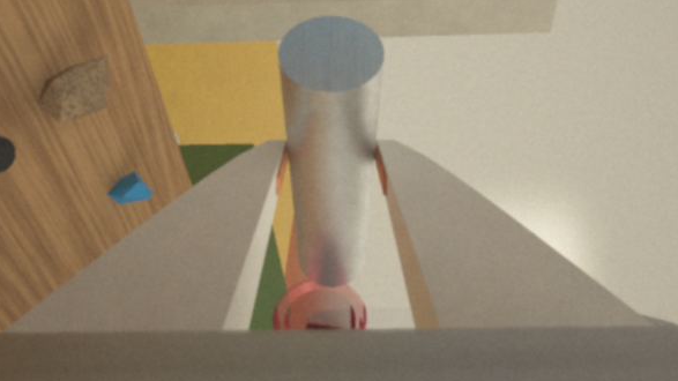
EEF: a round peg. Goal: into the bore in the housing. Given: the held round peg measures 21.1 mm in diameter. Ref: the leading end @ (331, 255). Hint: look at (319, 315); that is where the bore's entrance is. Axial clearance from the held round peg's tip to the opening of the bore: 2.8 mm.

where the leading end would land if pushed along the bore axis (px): (332, 261)
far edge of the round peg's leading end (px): (330, 226)
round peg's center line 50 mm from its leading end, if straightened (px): (327, 137)

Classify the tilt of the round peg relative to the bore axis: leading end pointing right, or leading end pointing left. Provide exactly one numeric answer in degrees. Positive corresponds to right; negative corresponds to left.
-1
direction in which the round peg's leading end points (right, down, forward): [-0.02, 0.59, 0.80]

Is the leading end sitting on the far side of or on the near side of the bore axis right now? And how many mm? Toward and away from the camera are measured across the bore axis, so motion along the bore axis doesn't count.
far side, 20 mm

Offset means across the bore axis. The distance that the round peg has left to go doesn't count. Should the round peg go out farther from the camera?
No
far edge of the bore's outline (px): (318, 285)

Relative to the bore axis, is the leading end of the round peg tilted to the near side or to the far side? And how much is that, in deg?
far side, 12 degrees

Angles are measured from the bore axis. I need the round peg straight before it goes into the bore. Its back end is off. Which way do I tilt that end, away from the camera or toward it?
Away from the camera.

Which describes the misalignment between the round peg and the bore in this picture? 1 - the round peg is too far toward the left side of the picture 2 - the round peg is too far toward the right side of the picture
2
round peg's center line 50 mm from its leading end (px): (331, 167)
